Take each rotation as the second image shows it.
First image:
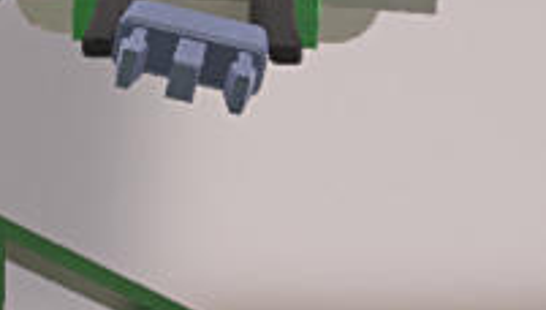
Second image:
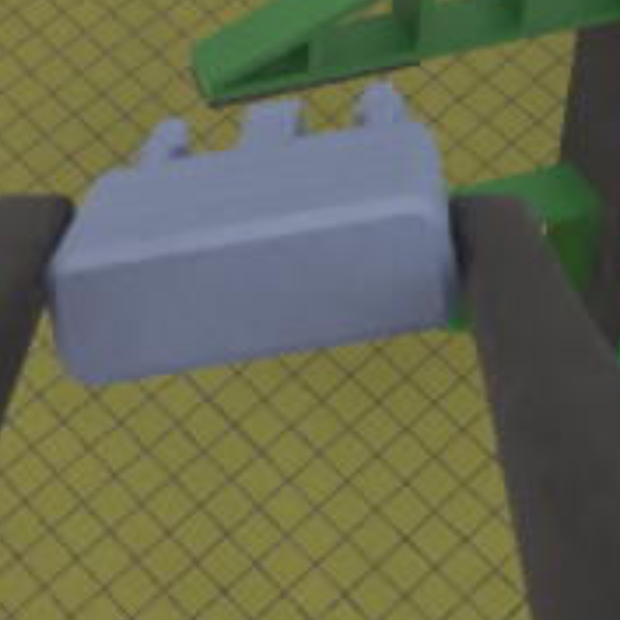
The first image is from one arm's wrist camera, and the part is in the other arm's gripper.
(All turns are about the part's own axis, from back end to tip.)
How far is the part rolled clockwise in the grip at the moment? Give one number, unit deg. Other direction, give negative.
-11
